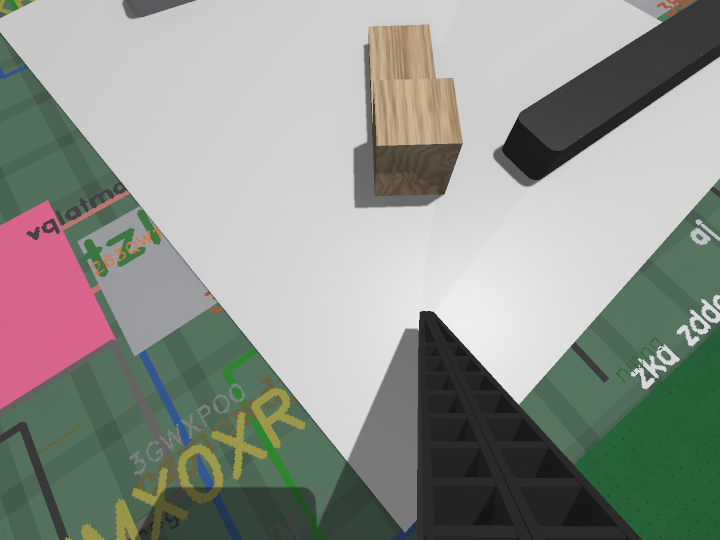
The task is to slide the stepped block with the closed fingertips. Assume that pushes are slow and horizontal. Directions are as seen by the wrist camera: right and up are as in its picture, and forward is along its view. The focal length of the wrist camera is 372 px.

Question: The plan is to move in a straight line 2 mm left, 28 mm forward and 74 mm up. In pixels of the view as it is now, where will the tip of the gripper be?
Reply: (410, 158)

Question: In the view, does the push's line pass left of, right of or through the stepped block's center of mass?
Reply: Through it

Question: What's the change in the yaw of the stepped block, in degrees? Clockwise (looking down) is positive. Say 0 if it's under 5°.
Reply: 0

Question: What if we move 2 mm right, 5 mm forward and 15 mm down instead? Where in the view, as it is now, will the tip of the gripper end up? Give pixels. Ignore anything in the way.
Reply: (429, 361)

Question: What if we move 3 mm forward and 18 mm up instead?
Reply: (424, 278)
